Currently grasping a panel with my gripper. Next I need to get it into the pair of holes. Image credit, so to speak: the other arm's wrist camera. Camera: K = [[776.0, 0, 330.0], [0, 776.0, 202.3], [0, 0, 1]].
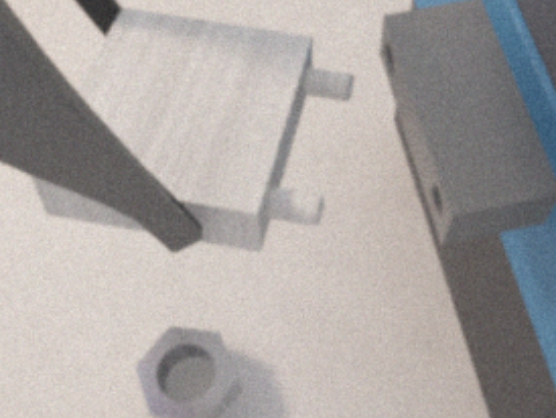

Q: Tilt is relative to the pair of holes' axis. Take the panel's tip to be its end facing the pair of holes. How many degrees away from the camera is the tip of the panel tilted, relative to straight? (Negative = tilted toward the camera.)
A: -13°
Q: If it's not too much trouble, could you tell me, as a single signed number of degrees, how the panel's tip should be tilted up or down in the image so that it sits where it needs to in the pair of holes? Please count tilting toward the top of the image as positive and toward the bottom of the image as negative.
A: +20°
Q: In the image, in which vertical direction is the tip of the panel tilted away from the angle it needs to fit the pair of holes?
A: Down
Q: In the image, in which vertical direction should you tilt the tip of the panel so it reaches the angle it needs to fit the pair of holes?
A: Up
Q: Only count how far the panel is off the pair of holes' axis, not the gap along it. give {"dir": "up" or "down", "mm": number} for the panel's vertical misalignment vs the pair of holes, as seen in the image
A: {"dir": "down", "mm": 1.1}
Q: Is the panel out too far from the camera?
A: Yes
